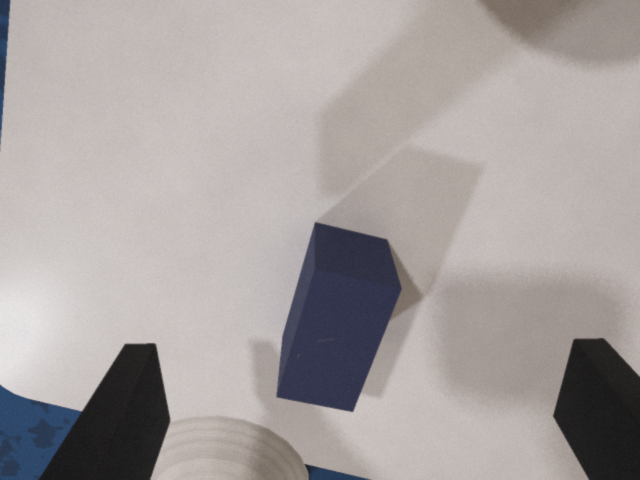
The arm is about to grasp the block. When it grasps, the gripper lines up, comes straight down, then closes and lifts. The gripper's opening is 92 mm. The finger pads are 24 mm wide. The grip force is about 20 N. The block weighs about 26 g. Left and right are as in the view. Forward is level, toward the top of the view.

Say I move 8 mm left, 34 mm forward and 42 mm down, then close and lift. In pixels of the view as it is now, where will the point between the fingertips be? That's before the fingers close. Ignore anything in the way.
(326, 180)

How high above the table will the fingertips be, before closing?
7 mm

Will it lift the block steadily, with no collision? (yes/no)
no

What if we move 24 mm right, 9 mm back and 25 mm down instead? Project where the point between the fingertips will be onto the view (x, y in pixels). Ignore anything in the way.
(438, 345)

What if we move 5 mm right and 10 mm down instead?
(381, 354)
